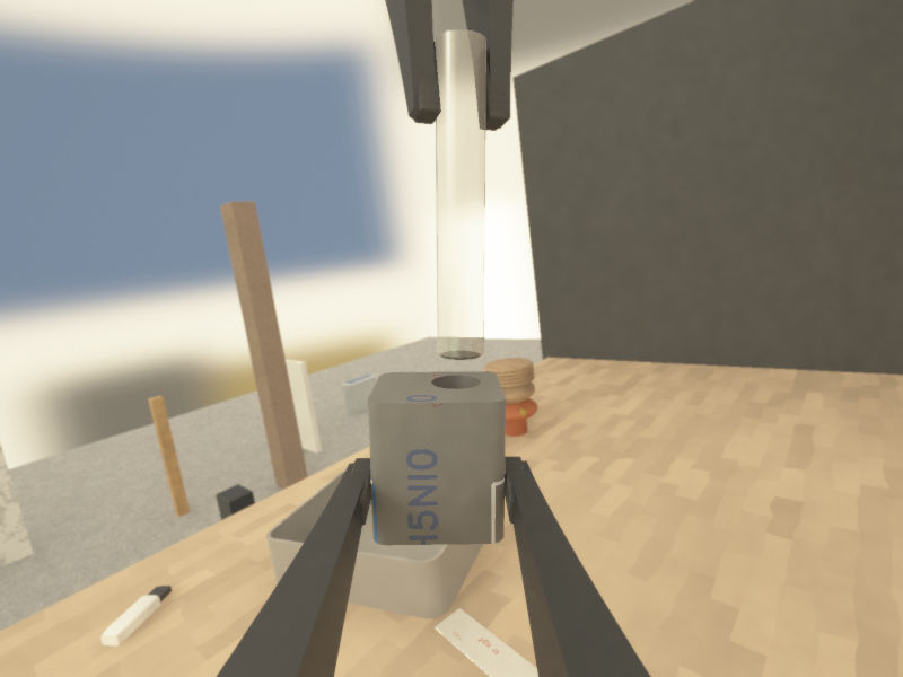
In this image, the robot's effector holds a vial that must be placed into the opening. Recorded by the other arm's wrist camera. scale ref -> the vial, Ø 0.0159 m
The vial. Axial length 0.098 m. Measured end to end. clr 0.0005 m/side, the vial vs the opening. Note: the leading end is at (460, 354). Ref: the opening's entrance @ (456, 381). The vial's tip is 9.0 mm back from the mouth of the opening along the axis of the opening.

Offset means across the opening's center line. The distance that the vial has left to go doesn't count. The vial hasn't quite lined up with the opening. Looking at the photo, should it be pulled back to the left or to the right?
It should be pulled back to the left.
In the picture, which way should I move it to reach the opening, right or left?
left
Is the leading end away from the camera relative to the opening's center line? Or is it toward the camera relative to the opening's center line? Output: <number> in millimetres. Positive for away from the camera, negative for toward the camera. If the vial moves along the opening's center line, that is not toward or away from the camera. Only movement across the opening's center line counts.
1
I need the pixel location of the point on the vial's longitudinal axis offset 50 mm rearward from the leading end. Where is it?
(460, 204)
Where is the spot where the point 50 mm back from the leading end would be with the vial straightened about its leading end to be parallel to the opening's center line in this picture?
(460, 204)
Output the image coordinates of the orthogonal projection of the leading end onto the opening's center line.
(455, 355)
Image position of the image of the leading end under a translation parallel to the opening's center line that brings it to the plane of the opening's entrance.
(460, 380)
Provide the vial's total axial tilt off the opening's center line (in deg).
0°
